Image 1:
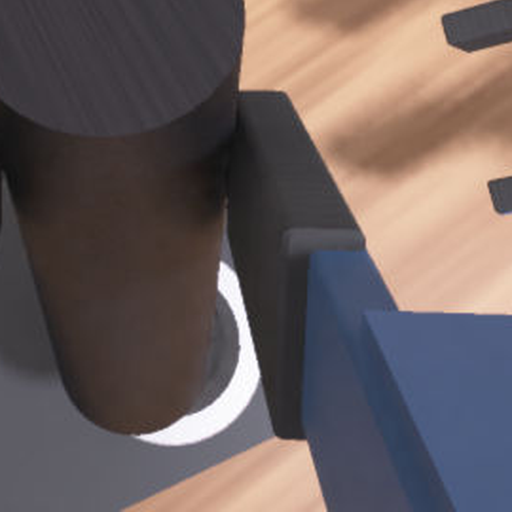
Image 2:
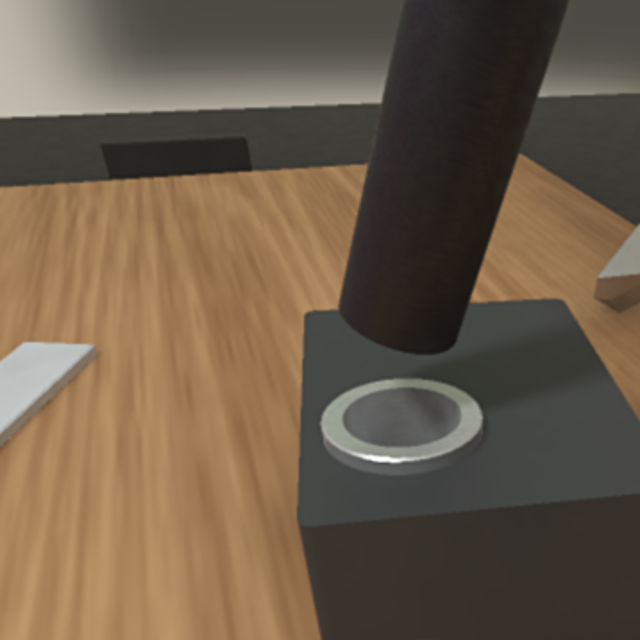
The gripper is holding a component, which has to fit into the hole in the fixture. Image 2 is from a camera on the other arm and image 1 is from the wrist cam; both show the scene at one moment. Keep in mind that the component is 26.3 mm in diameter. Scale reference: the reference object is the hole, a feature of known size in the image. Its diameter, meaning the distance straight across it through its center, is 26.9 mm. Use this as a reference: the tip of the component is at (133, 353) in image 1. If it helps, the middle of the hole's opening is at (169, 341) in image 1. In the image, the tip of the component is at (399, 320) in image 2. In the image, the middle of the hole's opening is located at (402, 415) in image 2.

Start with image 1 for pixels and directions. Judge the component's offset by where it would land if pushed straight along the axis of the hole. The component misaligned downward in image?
Yes

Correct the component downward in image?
No

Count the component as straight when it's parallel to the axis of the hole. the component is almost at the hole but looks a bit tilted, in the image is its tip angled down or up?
its tip is angled down.

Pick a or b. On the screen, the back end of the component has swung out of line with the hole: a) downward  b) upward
b

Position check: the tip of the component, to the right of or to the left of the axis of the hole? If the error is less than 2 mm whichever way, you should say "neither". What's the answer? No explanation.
Left

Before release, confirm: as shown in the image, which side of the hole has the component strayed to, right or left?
Left

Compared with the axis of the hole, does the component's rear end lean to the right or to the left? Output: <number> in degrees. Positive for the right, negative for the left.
-1
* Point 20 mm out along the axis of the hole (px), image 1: (173, 343)
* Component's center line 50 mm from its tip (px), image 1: (124, 238)
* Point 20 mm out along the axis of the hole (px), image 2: (395, 332)
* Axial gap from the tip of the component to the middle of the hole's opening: 19.5 mm
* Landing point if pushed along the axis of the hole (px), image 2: (405, 400)
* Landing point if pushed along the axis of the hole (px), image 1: (133, 350)
